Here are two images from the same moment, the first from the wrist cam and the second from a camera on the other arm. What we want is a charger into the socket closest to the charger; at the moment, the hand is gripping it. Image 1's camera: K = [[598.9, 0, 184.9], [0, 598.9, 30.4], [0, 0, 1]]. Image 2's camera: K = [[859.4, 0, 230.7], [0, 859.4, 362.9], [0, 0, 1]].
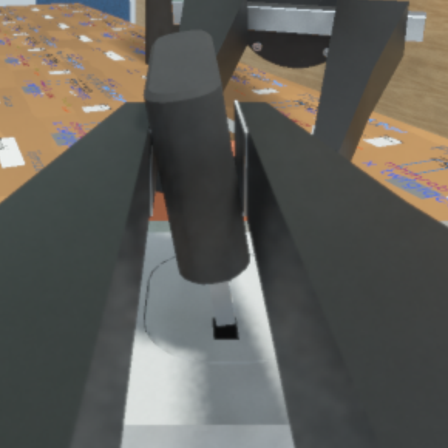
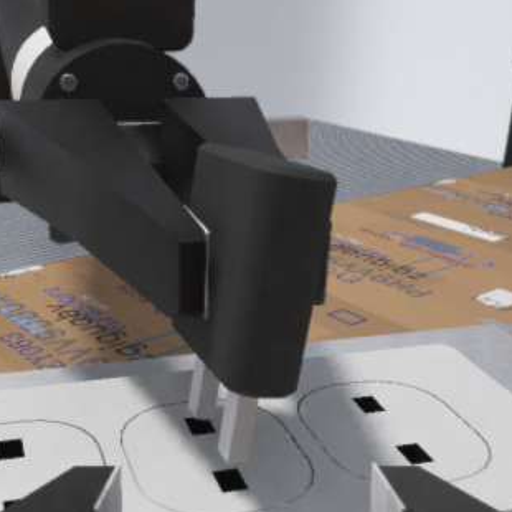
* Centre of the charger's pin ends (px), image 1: [222, 283]
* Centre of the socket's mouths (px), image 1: [222, 298]
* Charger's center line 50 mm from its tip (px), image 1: [185, 83]
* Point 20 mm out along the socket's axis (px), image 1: [222, 217]
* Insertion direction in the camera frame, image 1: [0.00, 0.99, 0.13]
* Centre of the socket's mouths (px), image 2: [214, 451]
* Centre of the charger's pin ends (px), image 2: [215, 435]
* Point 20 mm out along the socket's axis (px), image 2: [216, 363]
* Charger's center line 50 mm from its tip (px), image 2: [257, 189]
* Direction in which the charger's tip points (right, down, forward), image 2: [-0.16, 0.95, 0.28]
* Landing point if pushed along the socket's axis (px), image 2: [214, 451]
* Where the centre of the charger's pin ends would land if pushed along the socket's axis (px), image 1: [221, 298]

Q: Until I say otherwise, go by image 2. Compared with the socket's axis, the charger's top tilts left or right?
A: Right

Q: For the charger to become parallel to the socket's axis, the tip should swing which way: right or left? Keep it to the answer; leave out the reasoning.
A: Right

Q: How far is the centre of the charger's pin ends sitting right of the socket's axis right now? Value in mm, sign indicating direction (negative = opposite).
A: 0

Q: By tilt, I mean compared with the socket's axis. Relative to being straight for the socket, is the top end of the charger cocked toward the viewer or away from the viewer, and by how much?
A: Away from the viewer, 9°
